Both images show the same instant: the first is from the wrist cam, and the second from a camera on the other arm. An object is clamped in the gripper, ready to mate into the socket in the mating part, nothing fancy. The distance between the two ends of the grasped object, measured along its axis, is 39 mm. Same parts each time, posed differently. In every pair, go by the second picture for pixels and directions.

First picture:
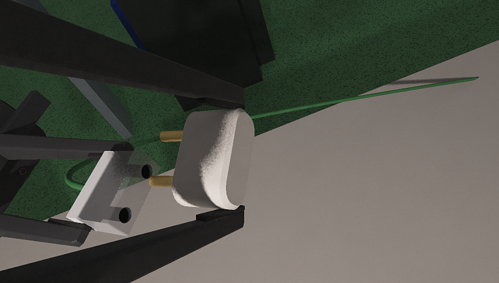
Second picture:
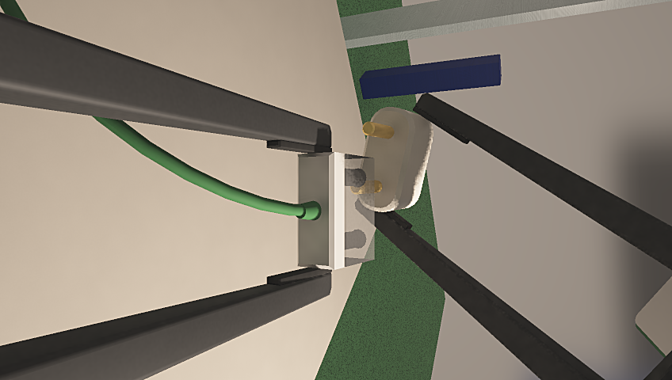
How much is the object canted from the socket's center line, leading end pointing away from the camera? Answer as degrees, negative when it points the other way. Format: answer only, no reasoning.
-1.7
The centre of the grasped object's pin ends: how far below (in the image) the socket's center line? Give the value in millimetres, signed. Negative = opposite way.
-15.7
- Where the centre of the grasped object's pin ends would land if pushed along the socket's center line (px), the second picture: (358, 157)

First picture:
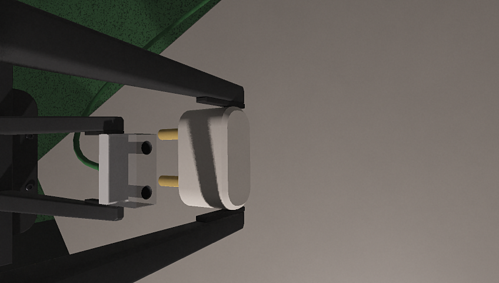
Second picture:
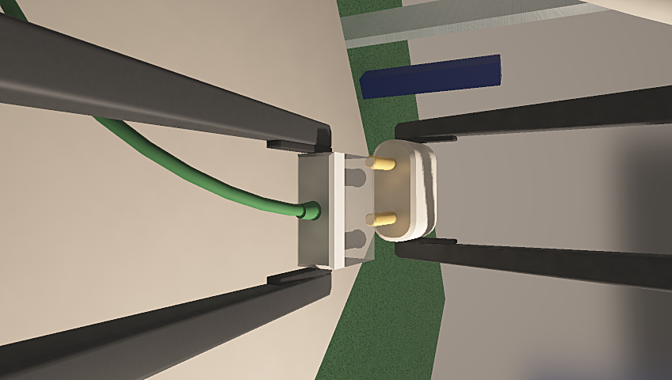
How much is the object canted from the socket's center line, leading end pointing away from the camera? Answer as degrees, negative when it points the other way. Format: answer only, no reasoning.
1.3
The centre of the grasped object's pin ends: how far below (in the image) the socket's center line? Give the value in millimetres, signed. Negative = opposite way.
-5.5
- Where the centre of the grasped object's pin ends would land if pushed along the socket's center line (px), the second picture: (357, 190)

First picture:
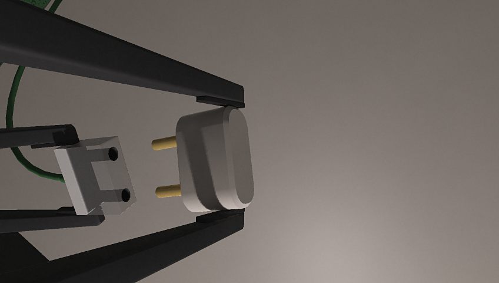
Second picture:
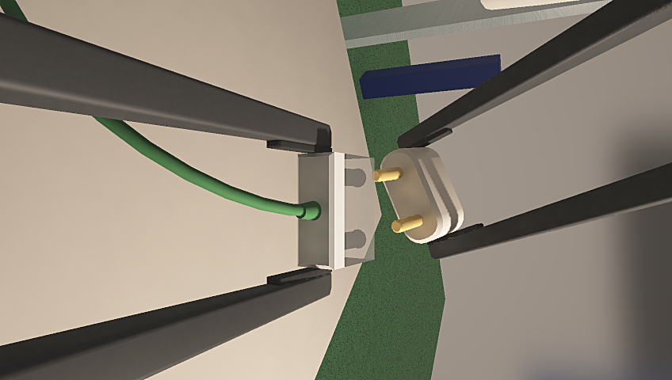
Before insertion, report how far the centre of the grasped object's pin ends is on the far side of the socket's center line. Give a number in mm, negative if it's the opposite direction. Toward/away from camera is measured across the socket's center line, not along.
-0.8
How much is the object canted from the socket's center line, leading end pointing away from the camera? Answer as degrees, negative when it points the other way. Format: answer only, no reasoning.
5.7
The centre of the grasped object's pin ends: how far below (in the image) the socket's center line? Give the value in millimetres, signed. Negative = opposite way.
-2.0
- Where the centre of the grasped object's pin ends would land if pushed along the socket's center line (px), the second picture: (359, 201)

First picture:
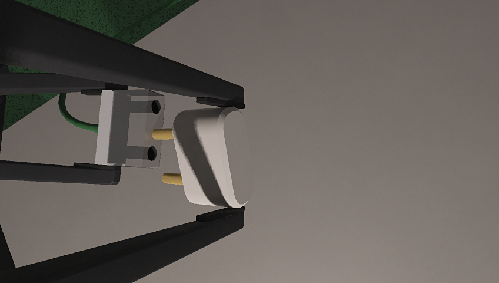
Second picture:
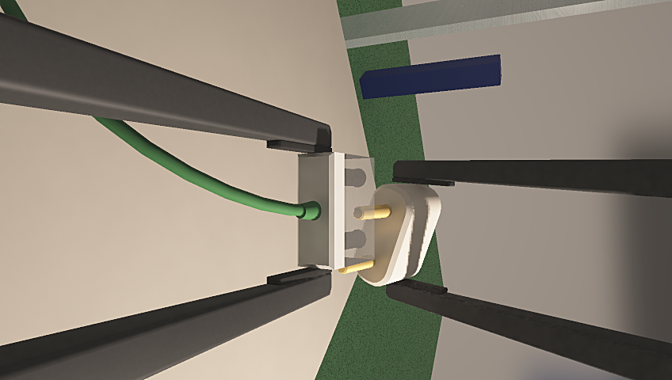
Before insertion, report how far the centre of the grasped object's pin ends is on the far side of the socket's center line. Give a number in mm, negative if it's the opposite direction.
5.0
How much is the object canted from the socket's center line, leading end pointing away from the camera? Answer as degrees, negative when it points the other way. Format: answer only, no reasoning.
9.0
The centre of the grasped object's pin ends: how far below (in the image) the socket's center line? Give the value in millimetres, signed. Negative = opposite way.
9.8
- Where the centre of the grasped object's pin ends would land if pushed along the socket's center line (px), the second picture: (347, 241)
